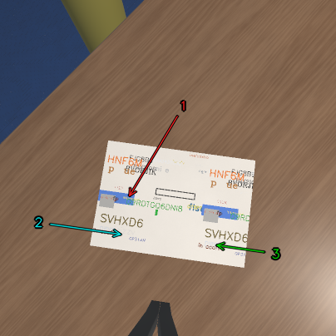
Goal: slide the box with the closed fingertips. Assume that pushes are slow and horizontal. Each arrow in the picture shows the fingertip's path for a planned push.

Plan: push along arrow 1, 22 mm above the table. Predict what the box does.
It slides, and turns counterclockwise by about 35° (seen from above).

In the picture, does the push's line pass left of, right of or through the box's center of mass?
Left of it

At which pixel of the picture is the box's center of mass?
(174, 202)

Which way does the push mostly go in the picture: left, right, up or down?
down

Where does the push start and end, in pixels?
From (177, 116) to (129, 195)
